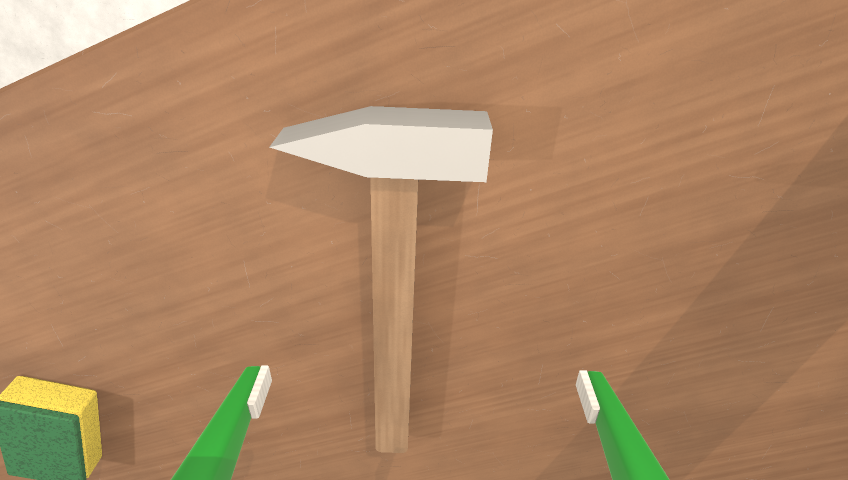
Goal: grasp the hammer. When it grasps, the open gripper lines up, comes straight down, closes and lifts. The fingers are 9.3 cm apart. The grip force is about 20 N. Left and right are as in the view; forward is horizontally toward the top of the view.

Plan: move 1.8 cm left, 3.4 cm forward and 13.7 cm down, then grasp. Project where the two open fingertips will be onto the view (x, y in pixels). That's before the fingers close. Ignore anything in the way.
[298, 117] and [483, 120]

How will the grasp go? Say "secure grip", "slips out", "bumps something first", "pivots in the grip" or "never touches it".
bumps something first
